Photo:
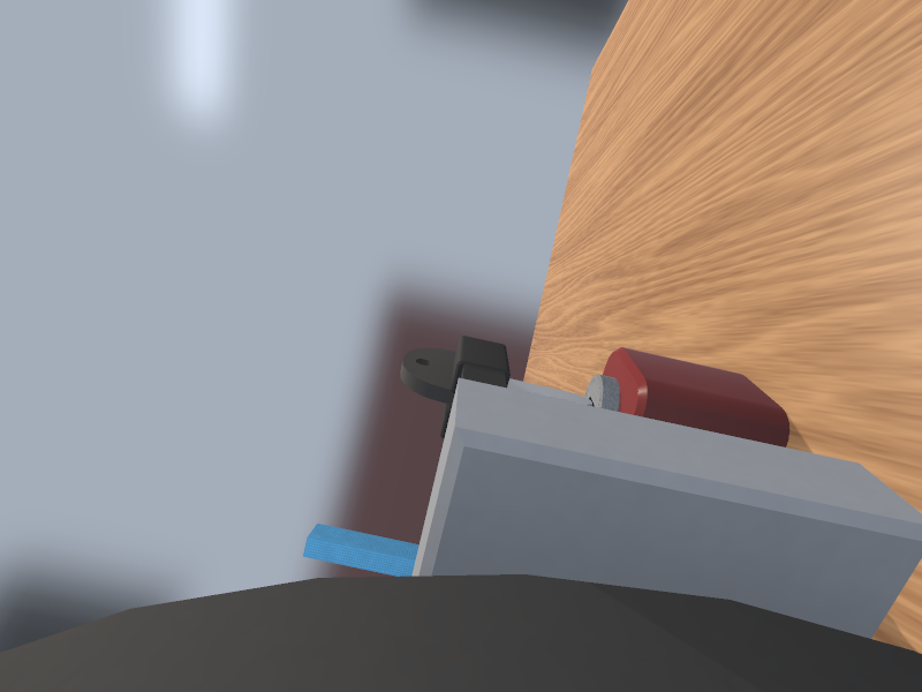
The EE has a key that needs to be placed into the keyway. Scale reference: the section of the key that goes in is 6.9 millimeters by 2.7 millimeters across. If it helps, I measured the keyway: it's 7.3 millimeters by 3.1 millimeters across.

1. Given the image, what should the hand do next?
It's lined up and straight, so guide it straight in.
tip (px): [590, 406]
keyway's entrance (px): [591, 406]
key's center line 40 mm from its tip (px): [437, 372]
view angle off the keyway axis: 74 deg
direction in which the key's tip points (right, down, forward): [0.97, 0.22, 0.03]
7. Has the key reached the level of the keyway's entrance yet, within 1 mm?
yes
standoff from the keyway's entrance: 0.2 mm
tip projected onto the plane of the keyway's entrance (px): [590, 407]
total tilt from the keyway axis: 0 deg
